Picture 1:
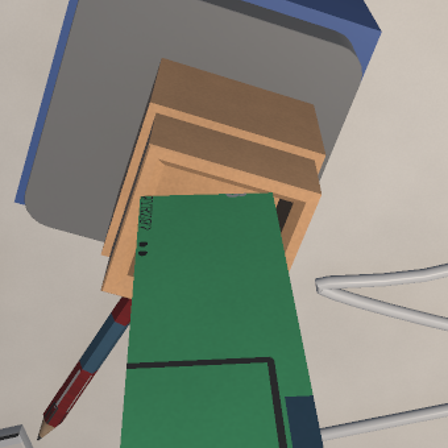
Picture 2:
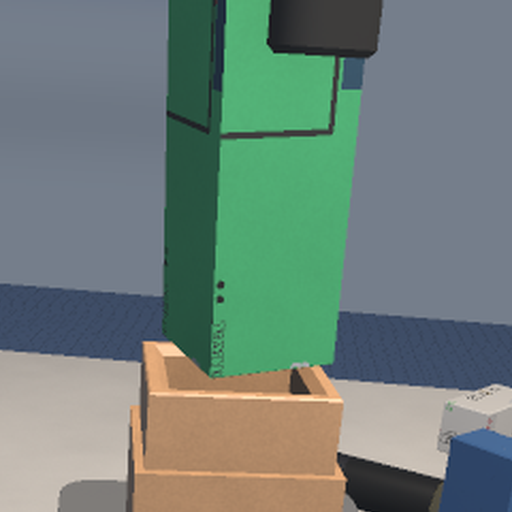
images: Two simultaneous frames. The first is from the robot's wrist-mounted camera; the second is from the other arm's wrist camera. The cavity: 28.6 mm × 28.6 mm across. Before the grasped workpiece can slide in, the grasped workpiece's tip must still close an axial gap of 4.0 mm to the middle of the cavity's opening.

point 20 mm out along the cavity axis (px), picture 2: (244, 271)
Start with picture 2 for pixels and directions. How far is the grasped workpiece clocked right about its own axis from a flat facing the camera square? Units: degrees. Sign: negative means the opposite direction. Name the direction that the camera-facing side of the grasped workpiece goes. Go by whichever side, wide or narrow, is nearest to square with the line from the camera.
25
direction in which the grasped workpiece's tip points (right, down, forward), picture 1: [-0.09, -0.39, 0.91]
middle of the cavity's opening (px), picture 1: (208, 244)
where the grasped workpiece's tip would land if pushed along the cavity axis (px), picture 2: (243, 367)
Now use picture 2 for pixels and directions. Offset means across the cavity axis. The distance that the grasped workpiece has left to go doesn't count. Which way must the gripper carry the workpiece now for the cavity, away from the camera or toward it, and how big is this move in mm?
Toward the camera, 1.1 mm.
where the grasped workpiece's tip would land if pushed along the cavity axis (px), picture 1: (207, 237)
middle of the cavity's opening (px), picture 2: (235, 368)
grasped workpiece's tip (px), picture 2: (245, 348)
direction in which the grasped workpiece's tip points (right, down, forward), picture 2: [-0.03, 0.87, 0.49]
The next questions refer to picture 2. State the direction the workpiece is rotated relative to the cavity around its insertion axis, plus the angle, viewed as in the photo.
counterclockwise, 18°
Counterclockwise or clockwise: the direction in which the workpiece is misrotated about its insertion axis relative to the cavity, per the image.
counterclockwise
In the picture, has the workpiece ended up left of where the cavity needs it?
No
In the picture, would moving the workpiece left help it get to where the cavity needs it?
Yes
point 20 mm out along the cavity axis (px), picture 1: (205, 305)
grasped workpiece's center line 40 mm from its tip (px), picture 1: (215, 404)
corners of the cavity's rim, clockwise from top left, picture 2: (163, 347), (292, 352), (316, 392), (170, 386)
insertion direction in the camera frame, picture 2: [-0.06, 0.91, 0.41]
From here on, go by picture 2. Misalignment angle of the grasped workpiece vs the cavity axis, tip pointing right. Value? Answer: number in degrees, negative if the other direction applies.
1
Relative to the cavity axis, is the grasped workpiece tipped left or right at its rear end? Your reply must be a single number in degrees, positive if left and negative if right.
1
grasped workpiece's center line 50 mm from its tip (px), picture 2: (260, 89)
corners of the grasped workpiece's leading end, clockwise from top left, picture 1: (140, 195), (272, 192), (268, 296), (144, 301)
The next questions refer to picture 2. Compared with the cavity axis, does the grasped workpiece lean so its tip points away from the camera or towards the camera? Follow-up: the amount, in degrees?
away, 5°
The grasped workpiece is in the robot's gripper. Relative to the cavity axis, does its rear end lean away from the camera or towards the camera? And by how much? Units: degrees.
towards, 5°
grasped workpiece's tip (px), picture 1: (206, 247)
